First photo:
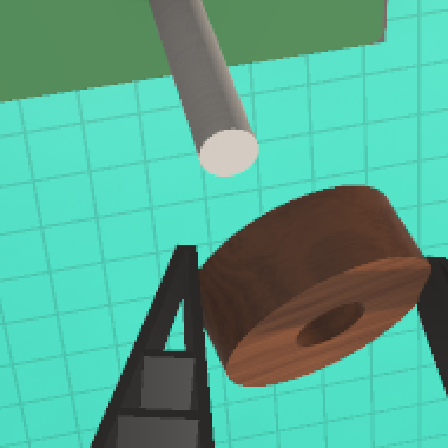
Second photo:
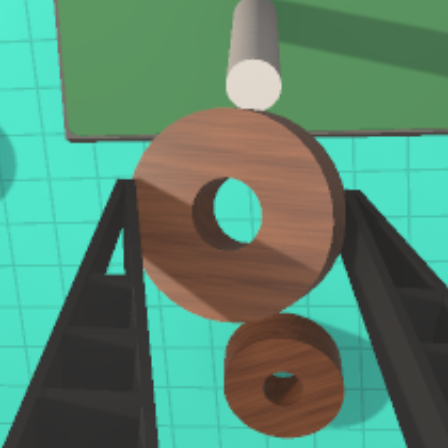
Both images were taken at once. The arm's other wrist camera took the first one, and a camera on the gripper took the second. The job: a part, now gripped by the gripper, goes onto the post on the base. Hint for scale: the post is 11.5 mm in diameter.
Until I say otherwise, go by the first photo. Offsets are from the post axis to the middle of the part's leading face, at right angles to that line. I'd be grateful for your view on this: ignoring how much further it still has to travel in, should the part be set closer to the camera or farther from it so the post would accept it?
farther

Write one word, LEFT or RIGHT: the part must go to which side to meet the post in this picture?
LEFT

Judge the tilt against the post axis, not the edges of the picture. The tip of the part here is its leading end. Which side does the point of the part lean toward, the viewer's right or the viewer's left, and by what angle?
The viewer's left, 8°

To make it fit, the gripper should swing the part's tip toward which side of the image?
Right

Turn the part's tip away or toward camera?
away

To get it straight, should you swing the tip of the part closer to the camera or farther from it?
farther

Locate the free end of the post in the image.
(228, 153)

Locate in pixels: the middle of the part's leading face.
(290, 252)

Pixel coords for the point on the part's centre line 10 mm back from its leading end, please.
(320, 306)

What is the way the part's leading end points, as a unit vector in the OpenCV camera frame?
[-0.38, -0.73, 0.57]

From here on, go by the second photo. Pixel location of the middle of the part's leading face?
(246, 208)

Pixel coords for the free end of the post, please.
(253, 85)

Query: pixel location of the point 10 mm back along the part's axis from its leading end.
(231, 212)

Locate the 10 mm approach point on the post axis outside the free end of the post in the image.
(253, 99)

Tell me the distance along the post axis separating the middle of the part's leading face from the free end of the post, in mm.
39.5

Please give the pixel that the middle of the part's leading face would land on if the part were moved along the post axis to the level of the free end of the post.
(249, 135)

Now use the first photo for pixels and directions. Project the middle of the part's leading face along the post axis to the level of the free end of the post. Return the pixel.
(234, 106)

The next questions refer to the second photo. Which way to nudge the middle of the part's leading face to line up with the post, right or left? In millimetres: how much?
0.6 mm right

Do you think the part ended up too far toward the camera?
No

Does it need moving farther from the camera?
No.
